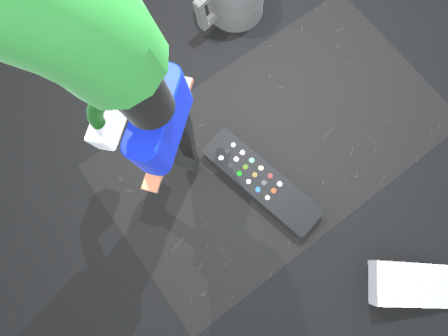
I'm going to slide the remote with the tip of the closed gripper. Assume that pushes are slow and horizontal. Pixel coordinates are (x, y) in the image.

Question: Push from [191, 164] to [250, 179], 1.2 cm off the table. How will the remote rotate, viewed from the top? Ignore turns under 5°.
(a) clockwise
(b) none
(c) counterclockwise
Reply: a
